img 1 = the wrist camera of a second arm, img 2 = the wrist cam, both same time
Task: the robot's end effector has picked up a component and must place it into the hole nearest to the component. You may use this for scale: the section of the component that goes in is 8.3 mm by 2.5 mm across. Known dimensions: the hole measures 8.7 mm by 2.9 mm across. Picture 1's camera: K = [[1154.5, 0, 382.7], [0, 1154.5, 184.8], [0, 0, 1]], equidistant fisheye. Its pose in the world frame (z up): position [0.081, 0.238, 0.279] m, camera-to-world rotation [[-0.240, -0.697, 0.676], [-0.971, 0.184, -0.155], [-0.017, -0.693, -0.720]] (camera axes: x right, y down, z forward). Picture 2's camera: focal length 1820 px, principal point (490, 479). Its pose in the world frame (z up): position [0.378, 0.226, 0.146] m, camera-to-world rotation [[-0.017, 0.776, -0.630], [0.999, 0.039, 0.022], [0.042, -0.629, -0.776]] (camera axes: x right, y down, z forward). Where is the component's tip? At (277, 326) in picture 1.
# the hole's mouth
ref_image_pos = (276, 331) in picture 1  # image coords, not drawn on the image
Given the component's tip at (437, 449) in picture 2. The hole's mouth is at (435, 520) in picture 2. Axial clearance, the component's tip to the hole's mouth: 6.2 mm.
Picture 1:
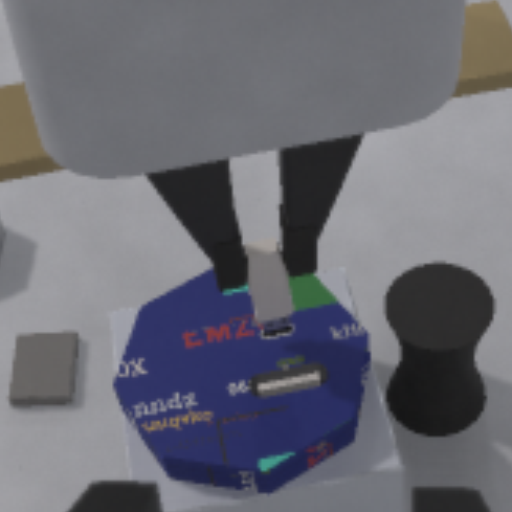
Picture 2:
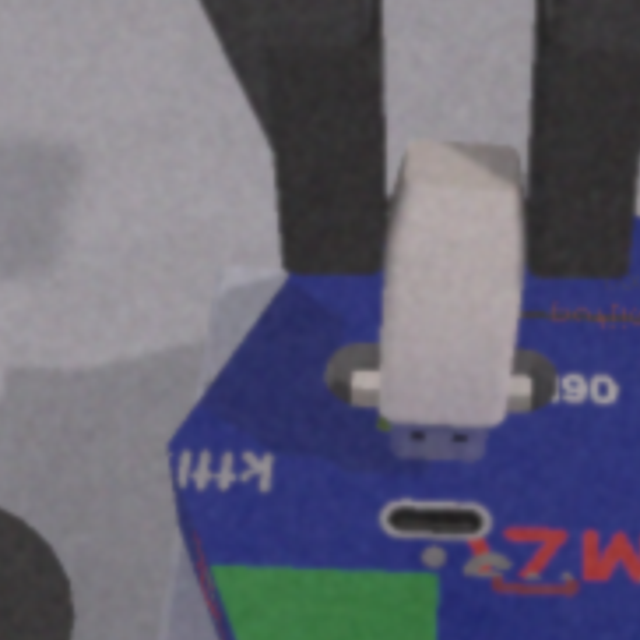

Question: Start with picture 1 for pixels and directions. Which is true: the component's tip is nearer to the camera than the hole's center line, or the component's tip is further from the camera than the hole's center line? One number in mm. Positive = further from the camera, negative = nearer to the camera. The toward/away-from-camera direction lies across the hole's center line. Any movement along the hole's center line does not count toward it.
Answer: -3.0
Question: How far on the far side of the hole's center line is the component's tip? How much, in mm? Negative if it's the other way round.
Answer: -3.0
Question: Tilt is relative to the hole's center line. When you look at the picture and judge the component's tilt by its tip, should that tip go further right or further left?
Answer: The tip should go further left.
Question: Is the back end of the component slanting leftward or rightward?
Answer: It slants leftward.
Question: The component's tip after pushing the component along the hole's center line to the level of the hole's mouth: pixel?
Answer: (279, 339)
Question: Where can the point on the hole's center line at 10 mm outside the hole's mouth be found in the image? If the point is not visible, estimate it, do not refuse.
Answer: (273, 309)
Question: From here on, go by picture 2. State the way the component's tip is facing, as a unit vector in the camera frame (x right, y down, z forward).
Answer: [-0.08, 0.61, 0.79]
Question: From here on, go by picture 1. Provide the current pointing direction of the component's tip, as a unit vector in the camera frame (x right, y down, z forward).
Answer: [0.06, 0.70, 0.71]
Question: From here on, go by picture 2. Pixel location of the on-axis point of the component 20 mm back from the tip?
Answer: (451, 291)
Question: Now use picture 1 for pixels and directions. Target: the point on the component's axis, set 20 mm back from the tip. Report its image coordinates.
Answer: (267, 280)
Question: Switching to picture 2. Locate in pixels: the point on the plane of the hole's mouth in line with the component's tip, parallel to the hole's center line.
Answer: (436, 494)
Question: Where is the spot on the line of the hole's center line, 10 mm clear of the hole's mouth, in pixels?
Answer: (437, 448)
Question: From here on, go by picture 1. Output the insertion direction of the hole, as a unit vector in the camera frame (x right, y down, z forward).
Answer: [0.02, 0.69, 0.72]
